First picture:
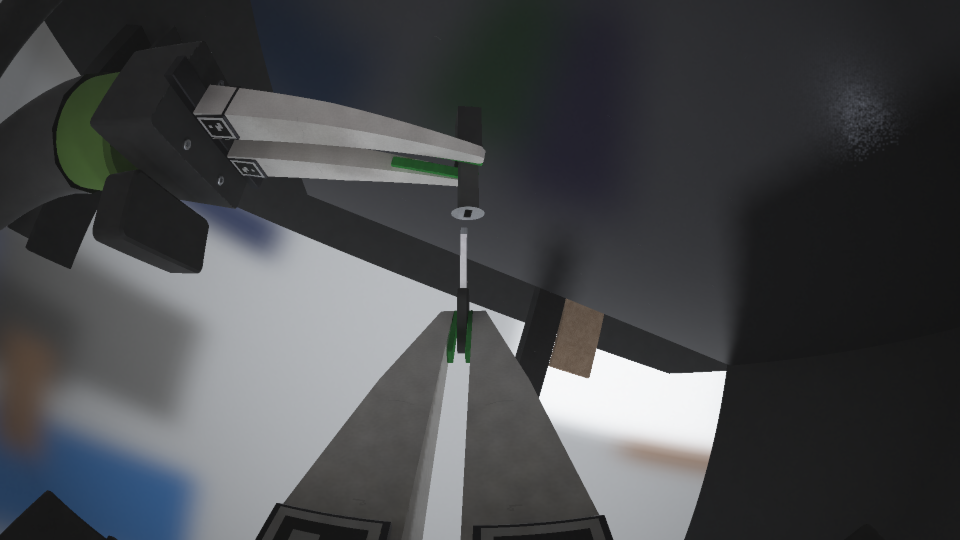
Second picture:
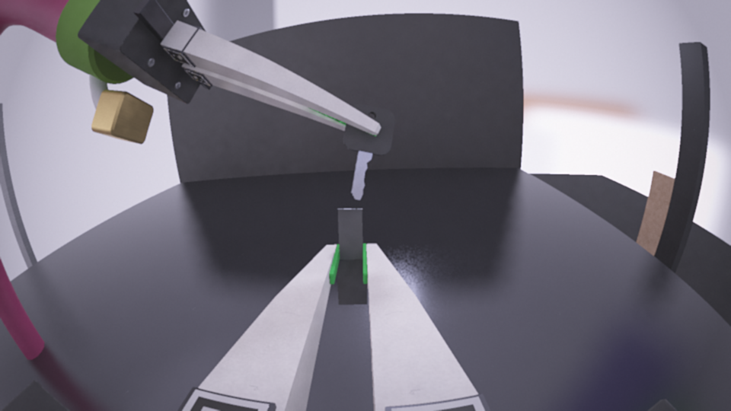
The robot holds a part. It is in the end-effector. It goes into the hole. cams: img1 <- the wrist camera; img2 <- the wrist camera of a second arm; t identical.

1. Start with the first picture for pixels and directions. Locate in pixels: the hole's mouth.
(467, 213)

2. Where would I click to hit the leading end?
(464, 227)

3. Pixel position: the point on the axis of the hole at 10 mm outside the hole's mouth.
(468, 237)

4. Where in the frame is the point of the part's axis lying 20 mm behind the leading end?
(463, 278)

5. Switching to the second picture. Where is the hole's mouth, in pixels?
(350, 208)

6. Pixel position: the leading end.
(357, 199)

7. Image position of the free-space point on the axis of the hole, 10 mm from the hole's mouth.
(349, 188)

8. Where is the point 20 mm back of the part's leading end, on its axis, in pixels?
(364, 159)

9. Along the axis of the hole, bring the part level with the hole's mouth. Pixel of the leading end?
(357, 208)

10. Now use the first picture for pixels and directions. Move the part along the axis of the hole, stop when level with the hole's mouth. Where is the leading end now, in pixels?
(464, 217)

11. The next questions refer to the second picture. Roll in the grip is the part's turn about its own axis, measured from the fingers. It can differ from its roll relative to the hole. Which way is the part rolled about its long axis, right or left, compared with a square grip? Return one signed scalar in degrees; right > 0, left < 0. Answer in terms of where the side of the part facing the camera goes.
0.5

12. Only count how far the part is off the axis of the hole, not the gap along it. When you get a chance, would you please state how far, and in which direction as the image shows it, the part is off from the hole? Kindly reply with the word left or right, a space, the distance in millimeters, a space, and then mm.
right 3.8 mm

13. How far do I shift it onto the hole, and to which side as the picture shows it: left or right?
3.8 mm to the left

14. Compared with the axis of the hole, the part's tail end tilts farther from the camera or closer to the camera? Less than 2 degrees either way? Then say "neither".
neither

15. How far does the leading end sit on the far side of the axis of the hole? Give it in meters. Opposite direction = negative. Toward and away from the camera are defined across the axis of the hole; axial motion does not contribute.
-0.0012

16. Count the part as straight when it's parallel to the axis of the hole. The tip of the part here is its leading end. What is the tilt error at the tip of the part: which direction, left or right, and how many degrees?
Left, 10.9°

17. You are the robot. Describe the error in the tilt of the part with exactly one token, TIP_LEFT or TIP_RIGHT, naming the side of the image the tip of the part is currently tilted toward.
TIP_LEFT

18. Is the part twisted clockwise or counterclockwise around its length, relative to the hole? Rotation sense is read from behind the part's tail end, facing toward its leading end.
Counterclockwise

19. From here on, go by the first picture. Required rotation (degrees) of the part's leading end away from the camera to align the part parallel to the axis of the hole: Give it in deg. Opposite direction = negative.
10.9

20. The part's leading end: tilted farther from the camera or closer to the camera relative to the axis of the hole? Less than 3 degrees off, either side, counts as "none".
Closer

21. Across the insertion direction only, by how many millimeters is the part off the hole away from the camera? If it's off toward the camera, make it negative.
+3.7 mm
